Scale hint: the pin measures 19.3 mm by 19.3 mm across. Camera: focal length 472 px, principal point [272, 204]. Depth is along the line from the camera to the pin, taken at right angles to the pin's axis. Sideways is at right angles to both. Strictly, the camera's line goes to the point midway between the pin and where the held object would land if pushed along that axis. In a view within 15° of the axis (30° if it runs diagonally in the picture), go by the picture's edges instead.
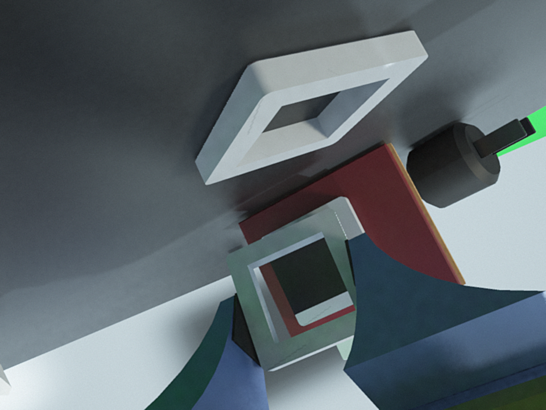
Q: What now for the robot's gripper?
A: Tilt the held square ring's rear end 15 degrees down in the image and 11 degrees away from the camera, pivoting on its leading end. Move the held square ring 0.0042 m up in the image. Then guide it straight on.
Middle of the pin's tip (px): [309, 267]
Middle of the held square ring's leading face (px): [303, 289]
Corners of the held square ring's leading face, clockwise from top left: [231, 259], [335, 212], [386, 324], [269, 372]
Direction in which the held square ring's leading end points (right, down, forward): [0.29, 0.32, 0.90]
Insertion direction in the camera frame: [0.34, 0.01, 0.94]
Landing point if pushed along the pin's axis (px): [316, 282]
